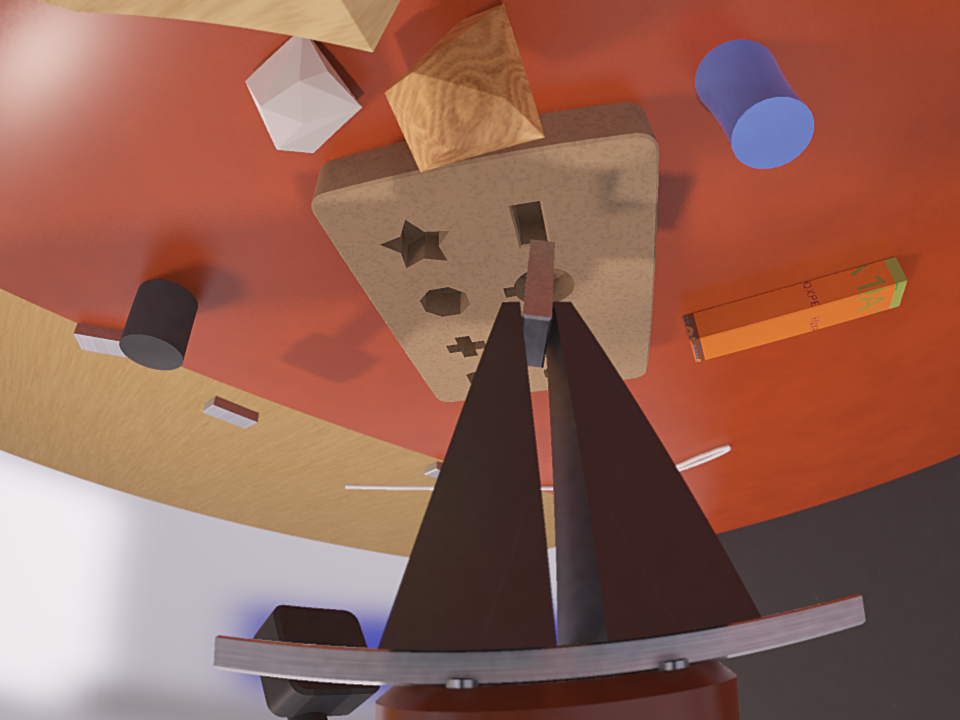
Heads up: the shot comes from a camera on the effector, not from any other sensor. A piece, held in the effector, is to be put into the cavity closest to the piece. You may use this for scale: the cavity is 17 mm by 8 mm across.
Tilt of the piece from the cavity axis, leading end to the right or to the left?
Right

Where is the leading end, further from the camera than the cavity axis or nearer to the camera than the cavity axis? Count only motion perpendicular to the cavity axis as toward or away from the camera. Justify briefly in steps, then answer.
Leading end at x=539, y=264, cavity at x=530, y=225
Gap along the axis ≈ 20.0 mm
Pushed straight in, it lands at x=533, y=209
Its miss has a component of 15.7 px nearer to the camera
Scale that way ≈ 2.47 px/mm
Offset = 15.7 / 2.47 = 6.4 mm
So: Nearer

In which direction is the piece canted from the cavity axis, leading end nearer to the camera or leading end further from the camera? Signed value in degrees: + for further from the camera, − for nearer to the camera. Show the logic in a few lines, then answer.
If it were straight, the piece would be seen about 50° from end-on
It's seen about 35° from end-on
Its rear end leans 50 - 35 = 15° nearer to the camera, so its leading end points further from the camera
So: 15

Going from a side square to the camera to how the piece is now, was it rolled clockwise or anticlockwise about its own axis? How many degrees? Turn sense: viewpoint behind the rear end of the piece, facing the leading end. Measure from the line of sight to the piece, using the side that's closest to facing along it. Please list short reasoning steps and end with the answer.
Across its leading end, its midline runs from x=530, y=262 to x=549, y=265
Square to the camera, that would run from x=530, y=263 to x=549, y=264
So it's rolled about 2° clockwise
So: Clockwise, 2°

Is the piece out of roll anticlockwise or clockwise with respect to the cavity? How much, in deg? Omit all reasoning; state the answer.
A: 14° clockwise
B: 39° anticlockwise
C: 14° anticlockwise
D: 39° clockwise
A

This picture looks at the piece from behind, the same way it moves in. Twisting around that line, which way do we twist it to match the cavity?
Counterclockwise.

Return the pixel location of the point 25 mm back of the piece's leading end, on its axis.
x=534, y=329

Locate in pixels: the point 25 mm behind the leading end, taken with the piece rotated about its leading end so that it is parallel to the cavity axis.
x=549, y=347
